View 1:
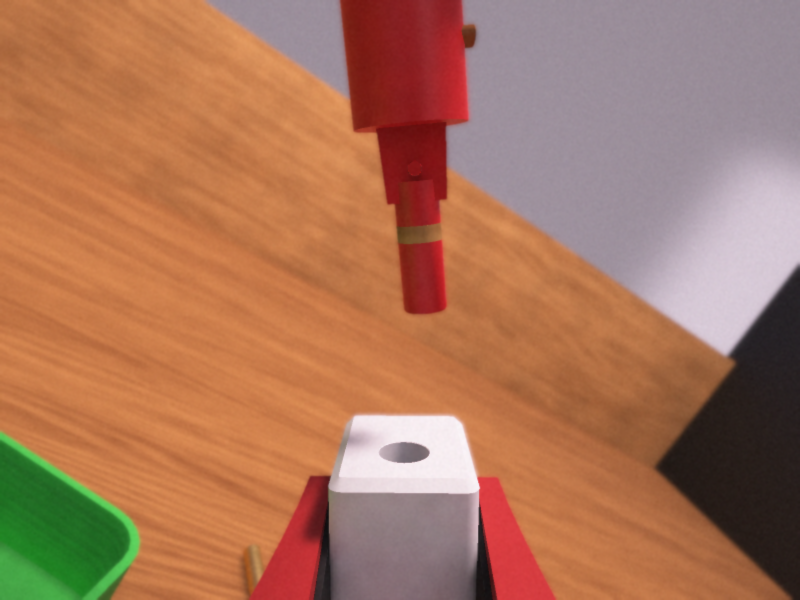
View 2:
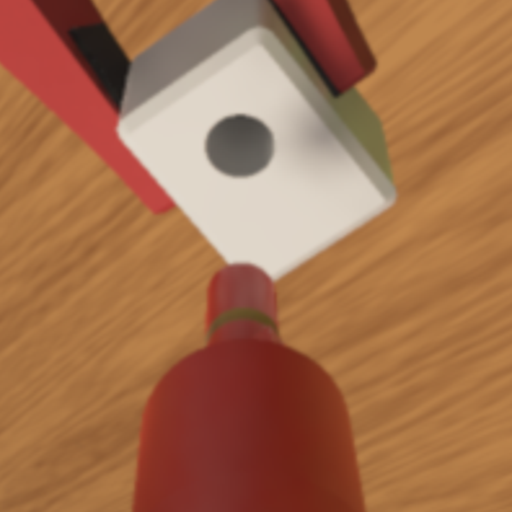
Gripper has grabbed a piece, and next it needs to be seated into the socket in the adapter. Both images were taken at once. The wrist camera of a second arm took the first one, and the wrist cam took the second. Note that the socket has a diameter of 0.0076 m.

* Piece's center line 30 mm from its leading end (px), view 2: (246, 454)
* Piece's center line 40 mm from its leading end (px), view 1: (402, 26)
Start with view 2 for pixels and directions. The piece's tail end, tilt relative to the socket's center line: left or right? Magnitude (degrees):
Right, 1 degree
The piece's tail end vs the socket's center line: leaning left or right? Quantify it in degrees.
Right, 1 degree
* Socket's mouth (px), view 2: (240, 146)
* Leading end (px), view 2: (241, 292)
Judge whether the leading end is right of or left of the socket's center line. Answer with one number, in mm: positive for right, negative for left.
0.3
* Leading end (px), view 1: (425, 309)
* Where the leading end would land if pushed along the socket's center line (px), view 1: (423, 439)
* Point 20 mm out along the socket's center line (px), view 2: (238, 236)
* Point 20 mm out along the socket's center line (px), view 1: (404, 321)
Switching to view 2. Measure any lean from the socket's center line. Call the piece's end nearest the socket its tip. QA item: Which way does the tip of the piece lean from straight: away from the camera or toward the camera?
The tip leans 7° away from the camera.
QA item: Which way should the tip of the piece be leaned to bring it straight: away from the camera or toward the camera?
The tip should be leaned 7° toward the camera.
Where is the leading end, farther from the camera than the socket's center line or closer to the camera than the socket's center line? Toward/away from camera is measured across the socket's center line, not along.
Farther
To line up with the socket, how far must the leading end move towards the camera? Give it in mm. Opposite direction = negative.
5.6
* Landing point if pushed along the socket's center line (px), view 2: (242, 192)
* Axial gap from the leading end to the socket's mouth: 21.0 mm
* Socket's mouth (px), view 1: (404, 451)
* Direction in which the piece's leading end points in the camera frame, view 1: [0.09, 0.97, 0.23]
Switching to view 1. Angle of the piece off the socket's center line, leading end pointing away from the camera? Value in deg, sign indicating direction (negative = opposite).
5
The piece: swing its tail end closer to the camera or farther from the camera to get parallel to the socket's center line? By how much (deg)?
Farther, 5 degrees
